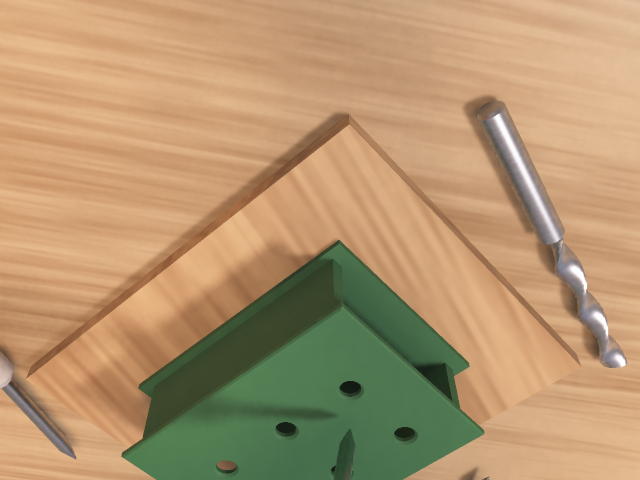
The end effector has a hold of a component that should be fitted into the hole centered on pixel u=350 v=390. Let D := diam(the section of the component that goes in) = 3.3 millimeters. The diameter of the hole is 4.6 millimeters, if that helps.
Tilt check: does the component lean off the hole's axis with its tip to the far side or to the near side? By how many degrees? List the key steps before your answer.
Tip at (349, 429)
10 mm back along its center line: (344, 463)
If it were straight, that would be at (351, 468)
The difference has a component of 4.0 px to the near side
At about 3.44 px/mm, that's 4.0 / 3.44 = 1.2 mm
Its back end leans asin(1.2 / 10) = 7° that way, so its tip points to the far side
=> Far side, 7 degrees

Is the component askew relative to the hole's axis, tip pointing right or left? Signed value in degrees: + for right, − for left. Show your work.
Tip at (349, 429)
10 mm back along its center line: (344, 463)
If it were straight, that would be at (351, 468)
The difference has a component of 6.9 px left
At about 5.13 px/mm, that's 6.9 / 5.13 = 1.3 mm
Its back end leans asin(1.3 / 10) = 7° that way, so its tip points right
=> 7

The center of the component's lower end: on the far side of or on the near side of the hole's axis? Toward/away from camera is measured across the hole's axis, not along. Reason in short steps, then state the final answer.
Tip at (349, 429), hole at (350, 390)
Gap along the axis ≈ 4.1 mm
Pushed straight in, it lands at (349, 414)
Its miss has a component of 24.0 px to the far side
Scale that way ≈ 3.44 px/mm
Offset = 24.0 / 3.44 = 7.0 mm
=> Far side
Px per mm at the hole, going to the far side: 3.5
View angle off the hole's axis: 45 degrees
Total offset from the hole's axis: 7.0 mm
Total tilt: 10 degrees
